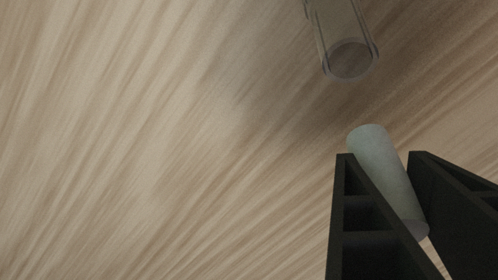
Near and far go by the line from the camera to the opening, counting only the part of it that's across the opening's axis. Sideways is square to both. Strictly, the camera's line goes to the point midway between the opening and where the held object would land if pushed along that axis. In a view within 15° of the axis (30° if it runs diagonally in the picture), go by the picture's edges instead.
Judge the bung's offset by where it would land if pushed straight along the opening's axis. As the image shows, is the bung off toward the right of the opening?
No
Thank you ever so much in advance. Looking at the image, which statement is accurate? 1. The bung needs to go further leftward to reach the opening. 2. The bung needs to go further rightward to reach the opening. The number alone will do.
2
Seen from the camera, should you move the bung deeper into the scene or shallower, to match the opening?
Shallower
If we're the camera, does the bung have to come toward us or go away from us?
toward us
